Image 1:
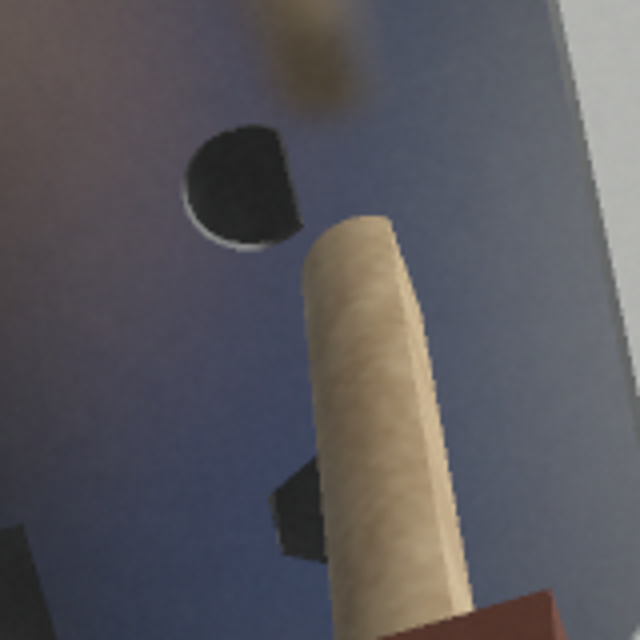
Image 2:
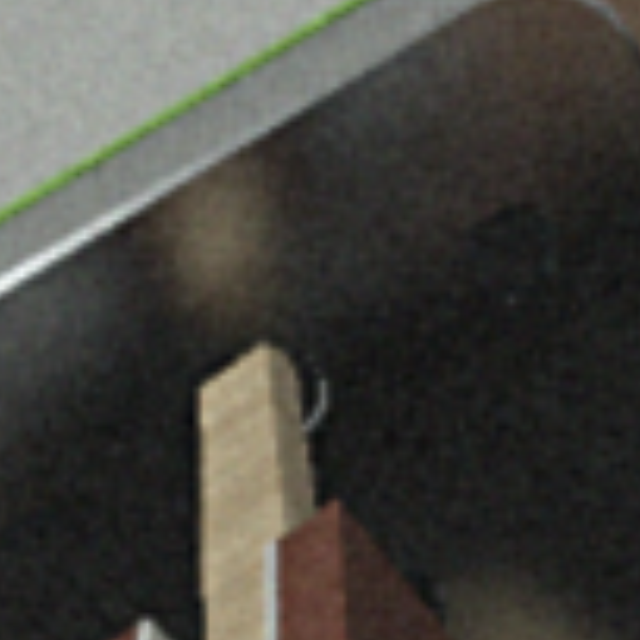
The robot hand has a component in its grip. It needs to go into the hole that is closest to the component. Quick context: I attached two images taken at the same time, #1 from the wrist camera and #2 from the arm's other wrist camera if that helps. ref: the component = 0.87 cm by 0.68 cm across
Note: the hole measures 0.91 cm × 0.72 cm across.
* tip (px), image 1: (368, 277)
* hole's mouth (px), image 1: (251, 187)
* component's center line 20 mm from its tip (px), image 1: (390, 429)
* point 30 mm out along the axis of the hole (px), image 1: (279, 404)
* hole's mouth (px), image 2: (277, 392)
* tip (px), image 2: (249, 387)
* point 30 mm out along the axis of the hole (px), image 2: (296, 497)
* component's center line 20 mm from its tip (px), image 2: (255, 468)
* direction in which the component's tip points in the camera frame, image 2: [-0.06, -0.14, 0.99]
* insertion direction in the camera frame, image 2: [-0.07, -0.10, 0.99]
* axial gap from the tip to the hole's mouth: 17 mm
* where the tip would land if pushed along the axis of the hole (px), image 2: (242, 336)
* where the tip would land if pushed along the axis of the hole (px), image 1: (345, 166)
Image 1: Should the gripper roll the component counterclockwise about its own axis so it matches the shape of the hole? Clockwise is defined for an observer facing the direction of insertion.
no
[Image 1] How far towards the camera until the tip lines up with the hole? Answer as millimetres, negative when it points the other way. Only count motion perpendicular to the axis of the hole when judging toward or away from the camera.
0
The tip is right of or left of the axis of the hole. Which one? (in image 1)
right
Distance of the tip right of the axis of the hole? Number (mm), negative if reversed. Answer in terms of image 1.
+7
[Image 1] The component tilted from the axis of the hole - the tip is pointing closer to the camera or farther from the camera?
farther
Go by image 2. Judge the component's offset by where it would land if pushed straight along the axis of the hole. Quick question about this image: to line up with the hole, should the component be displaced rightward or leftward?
It should be displaced rightward.
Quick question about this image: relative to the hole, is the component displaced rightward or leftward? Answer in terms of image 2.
It's displaced leftward.
